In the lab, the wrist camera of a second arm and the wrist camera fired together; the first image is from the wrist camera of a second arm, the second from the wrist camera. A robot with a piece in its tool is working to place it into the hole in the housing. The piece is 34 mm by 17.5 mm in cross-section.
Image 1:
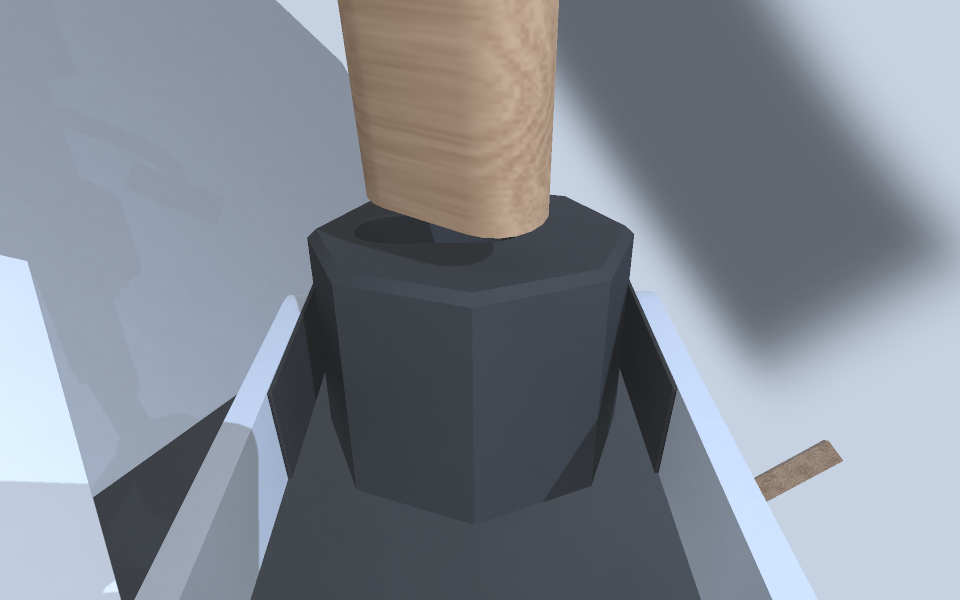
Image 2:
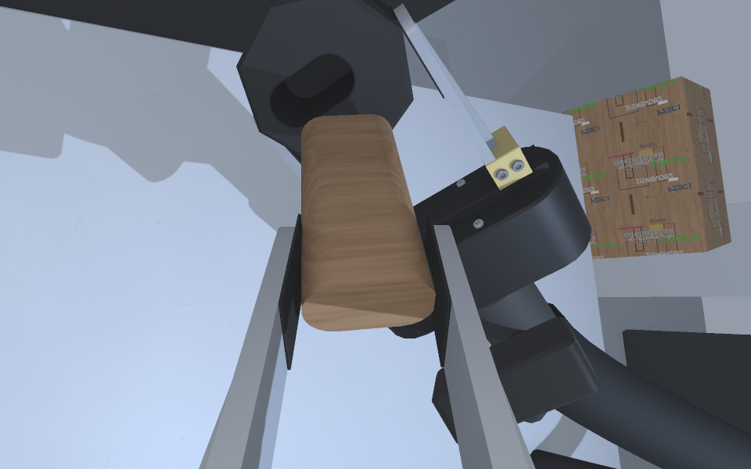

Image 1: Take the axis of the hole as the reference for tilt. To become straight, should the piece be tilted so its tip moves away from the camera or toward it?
It should be tilted so its tip moves toward the camera.
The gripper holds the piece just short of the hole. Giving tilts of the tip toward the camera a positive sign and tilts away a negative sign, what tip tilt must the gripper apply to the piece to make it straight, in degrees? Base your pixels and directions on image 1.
+11°
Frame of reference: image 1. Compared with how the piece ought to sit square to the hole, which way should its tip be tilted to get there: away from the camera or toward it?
Toward it
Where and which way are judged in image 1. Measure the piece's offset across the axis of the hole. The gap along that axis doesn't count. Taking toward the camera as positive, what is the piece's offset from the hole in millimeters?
18.3 mm
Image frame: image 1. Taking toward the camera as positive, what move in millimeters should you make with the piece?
-18.3 mm
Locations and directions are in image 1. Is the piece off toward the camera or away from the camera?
toward the camera
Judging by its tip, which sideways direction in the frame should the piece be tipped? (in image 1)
Left
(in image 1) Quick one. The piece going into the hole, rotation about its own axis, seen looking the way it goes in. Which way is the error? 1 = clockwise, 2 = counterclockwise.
1
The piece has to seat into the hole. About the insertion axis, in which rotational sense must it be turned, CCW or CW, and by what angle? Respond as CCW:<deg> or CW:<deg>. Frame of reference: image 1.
CCW:34
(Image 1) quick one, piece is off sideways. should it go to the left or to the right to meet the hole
to the left
